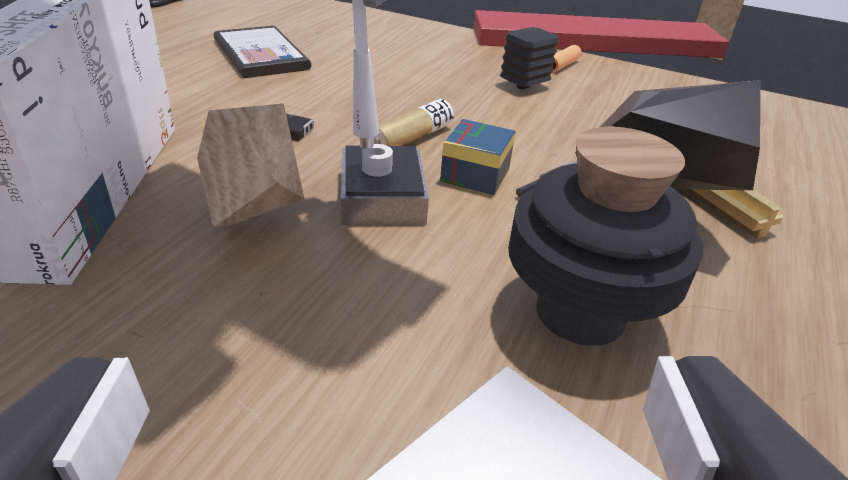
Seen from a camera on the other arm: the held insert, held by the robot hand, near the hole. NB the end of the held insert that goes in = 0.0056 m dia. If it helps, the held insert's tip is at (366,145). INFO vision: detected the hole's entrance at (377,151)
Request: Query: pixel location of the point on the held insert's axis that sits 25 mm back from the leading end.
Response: (363,86)
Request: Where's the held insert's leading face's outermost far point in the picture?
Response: (367,142)
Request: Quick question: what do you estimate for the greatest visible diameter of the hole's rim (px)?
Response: 16 px
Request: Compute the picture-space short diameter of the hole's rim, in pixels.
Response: 7 px
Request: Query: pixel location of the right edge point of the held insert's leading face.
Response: (373,145)
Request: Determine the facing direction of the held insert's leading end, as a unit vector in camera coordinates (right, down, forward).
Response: [-0.01, 0.81, 0.59]
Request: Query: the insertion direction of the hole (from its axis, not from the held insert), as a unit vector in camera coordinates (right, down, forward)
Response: [-0.06, 0.80, 0.60]
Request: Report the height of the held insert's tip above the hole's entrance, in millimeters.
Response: 2 mm
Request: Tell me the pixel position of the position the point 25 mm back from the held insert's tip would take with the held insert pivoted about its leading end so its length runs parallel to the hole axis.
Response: (367,87)
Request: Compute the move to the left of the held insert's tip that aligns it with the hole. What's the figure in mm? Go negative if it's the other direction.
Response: -4
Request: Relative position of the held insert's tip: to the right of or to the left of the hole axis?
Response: left
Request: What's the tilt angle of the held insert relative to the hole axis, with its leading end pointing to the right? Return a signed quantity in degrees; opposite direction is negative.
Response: 3
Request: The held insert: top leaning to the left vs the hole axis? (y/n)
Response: yes
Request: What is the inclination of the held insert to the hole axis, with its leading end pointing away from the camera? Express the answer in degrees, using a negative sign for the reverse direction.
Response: -1
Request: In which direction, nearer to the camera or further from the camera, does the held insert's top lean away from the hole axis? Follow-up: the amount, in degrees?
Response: further, 1°
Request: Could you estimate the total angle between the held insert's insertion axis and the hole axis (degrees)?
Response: 4°
